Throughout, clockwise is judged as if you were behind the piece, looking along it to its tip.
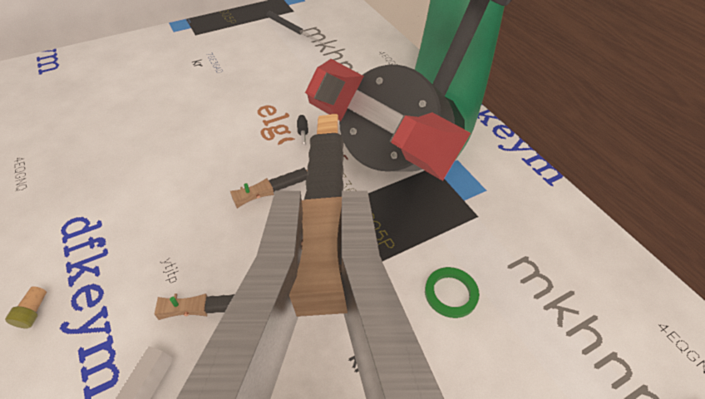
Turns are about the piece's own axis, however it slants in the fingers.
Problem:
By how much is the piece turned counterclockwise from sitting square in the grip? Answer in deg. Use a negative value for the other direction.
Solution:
6.3
